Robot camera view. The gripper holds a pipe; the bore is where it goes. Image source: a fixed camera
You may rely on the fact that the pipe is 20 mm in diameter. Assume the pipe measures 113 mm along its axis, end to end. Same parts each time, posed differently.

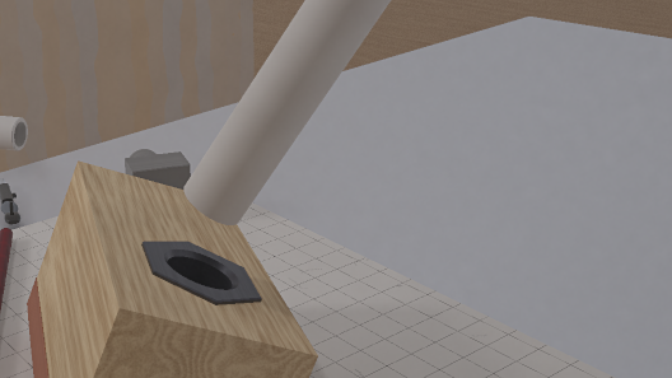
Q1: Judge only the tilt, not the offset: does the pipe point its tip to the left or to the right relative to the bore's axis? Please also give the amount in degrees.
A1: 11° left
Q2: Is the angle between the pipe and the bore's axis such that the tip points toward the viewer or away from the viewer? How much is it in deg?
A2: 7° away

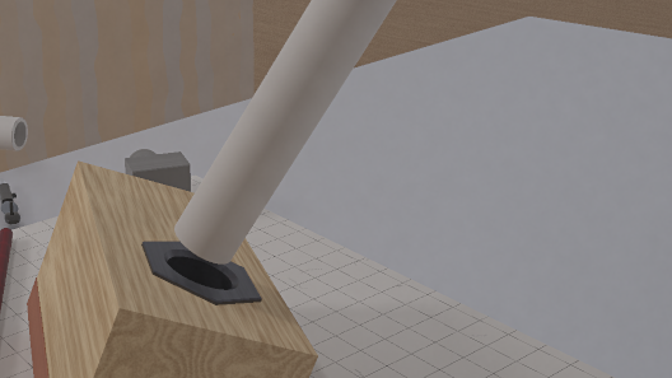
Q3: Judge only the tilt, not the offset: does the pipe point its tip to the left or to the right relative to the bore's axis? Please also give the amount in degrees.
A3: 10° left
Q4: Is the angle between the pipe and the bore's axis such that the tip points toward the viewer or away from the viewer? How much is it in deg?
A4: 6° away

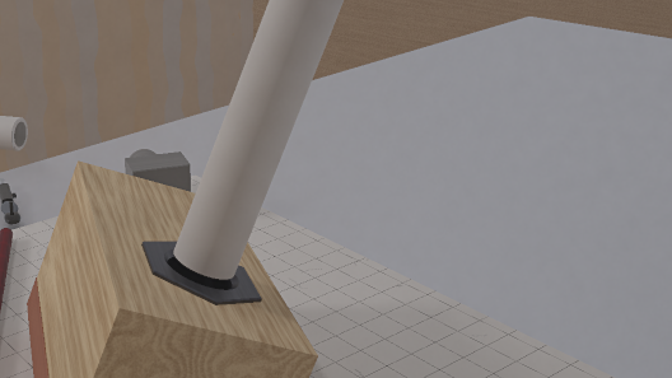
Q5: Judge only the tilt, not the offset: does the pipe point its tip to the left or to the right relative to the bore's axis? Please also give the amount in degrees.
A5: 0°
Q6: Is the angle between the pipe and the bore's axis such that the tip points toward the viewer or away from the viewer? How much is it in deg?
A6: 0°

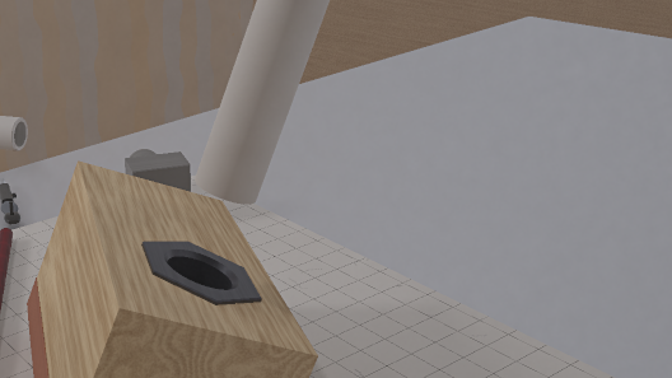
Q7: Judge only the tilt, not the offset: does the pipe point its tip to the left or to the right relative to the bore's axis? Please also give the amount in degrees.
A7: 1° right
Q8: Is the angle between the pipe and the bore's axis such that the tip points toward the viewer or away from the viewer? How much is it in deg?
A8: 1° away

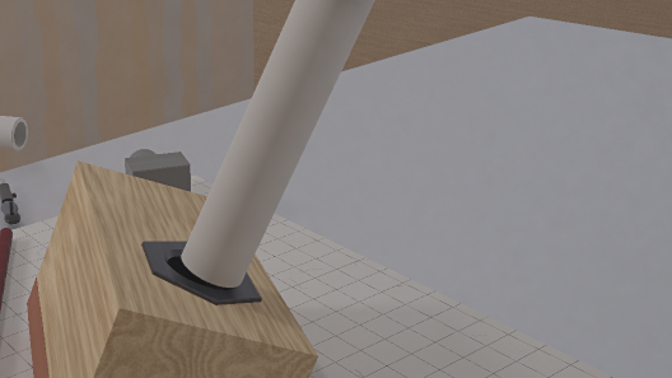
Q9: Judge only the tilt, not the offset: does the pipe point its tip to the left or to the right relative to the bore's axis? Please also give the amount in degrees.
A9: 3° left
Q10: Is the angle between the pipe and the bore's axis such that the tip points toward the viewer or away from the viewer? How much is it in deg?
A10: 4° away

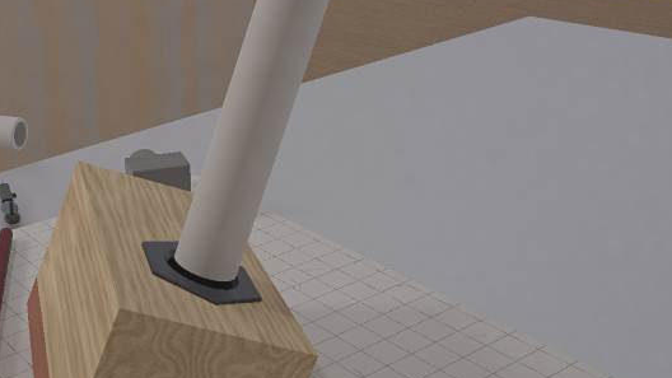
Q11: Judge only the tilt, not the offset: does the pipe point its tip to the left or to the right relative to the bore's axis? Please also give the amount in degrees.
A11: 3° right
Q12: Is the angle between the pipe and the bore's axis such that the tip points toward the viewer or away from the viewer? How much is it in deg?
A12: 0°

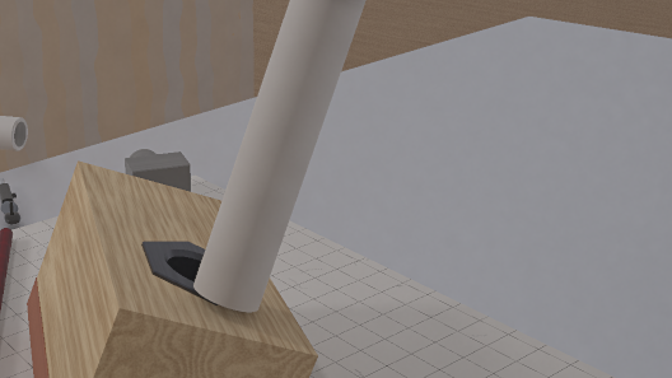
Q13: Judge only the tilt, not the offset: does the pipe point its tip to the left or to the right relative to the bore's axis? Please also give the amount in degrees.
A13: 3° right
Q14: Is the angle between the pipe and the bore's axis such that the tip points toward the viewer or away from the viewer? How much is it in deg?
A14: 5° toward

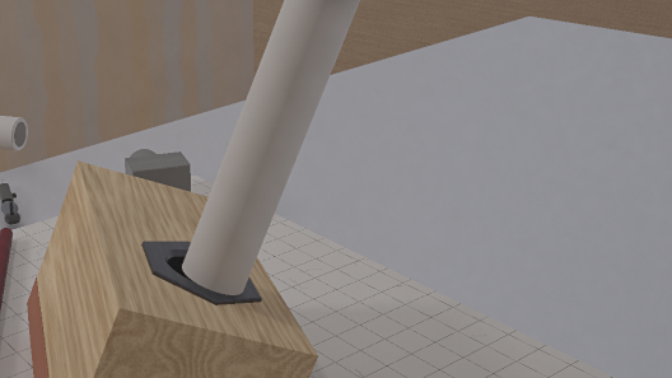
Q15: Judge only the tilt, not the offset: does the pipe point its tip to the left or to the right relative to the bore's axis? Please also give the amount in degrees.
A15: 0°
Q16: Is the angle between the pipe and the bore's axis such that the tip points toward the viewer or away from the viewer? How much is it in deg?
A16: 0°
